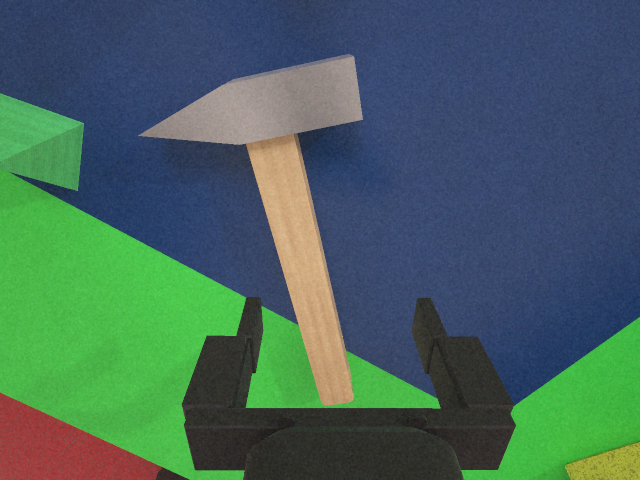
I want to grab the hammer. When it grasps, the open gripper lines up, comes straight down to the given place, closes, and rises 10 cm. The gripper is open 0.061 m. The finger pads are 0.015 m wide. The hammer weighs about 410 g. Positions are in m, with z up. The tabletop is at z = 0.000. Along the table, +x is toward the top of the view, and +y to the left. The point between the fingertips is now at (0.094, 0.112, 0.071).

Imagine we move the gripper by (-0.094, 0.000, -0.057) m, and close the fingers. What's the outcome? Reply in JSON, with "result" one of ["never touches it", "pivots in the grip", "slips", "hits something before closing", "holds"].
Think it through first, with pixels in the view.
Open fingertips: (284, 370) and (377, 370)
Their height above the table: 0.014 m
Way in: clear.
The fingers overlap it by 0.004 m from their tips.
Width at the pads: 0.025 m
Once gripped, the pads press on it about 10° from head-on.
Weight: about 410 g
Center of mass: (276, 129), 0.157 m horizontally from the middle of where it's gripped
That's more twist than the pads can resist.
Answer: {"result": "pivots in the grip"}

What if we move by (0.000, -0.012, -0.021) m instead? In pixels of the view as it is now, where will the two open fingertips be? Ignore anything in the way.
(294, 283) and (429, 284)

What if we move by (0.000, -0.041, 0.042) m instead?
(379, 403) and (578, 403)
